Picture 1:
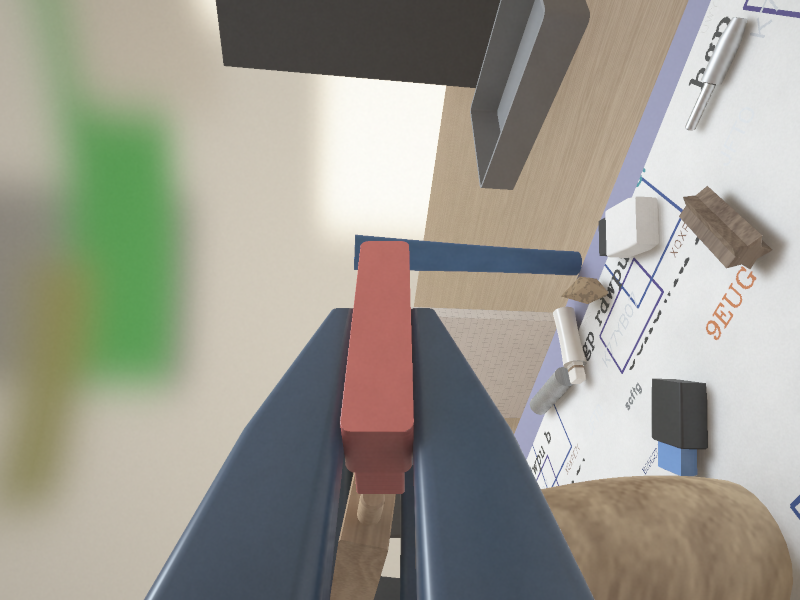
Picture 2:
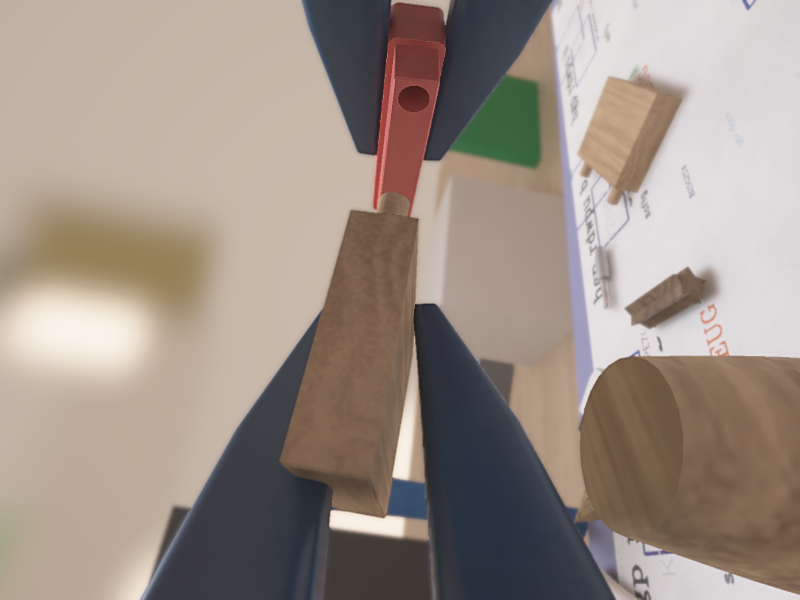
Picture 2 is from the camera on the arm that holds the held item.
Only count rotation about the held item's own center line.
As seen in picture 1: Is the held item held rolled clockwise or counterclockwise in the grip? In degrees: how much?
0°
